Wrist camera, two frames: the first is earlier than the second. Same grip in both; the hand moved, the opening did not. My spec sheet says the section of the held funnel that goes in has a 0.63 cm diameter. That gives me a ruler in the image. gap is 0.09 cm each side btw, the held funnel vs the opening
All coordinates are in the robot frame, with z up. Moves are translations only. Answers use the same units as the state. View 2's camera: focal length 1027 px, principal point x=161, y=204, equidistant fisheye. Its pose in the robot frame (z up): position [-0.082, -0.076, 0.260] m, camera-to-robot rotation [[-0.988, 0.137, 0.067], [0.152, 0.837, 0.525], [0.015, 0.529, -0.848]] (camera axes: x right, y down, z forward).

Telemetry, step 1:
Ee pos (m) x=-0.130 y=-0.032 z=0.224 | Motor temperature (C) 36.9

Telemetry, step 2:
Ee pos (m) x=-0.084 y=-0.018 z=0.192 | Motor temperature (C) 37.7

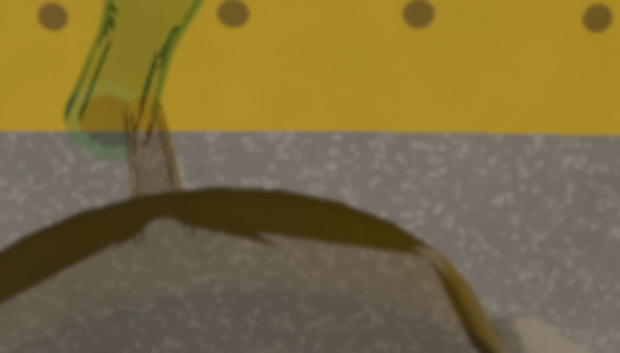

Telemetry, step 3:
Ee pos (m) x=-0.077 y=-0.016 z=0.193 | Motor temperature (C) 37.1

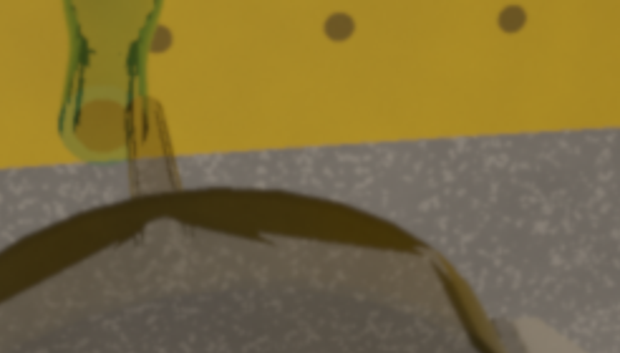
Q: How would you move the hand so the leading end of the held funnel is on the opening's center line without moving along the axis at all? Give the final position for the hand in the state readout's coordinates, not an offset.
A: x=-0.071 y=-0.013 z=0.193
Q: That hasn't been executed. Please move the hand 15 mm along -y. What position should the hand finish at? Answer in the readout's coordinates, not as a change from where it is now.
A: x=-0.077 y=-0.031 z=0.193
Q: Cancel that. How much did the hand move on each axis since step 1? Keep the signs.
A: x=0.053 y=0.016 z=-0.031
